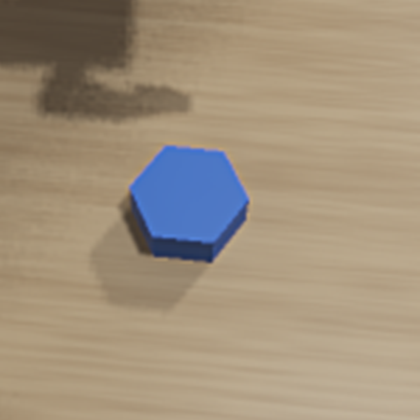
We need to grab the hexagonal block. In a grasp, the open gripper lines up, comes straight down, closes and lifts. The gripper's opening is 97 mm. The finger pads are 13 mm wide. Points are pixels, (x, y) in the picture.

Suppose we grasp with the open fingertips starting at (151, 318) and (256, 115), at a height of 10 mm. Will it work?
Yes.
